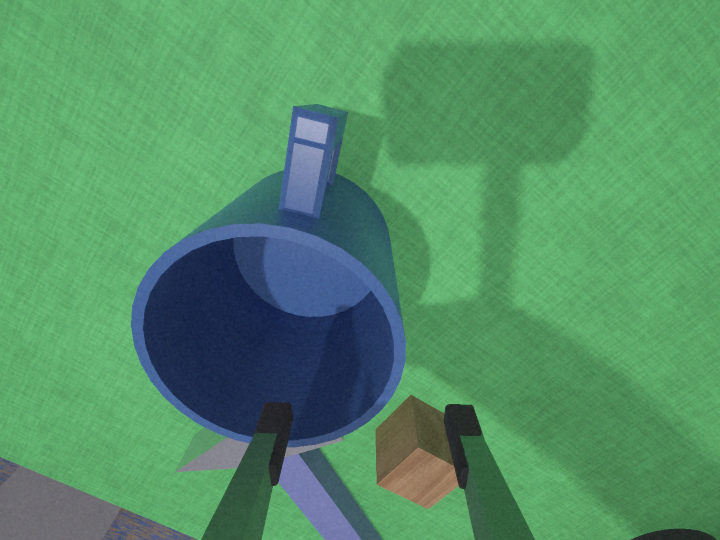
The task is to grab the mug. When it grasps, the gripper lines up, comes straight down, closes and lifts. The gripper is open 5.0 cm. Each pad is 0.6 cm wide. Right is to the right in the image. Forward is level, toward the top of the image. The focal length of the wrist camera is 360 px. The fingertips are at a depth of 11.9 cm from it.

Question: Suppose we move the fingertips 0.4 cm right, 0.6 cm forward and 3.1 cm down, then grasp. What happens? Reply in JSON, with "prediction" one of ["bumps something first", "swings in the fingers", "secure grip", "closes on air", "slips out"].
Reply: {"prediction": "secure grip"}

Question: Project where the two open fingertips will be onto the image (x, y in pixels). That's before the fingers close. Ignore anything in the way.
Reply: (315, 341) and (440, 342)

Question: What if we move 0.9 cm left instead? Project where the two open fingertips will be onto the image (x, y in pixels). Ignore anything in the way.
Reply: (267, 410) and (417, 412)

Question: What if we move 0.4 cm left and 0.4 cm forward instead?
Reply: (278, 401) and (431, 403)
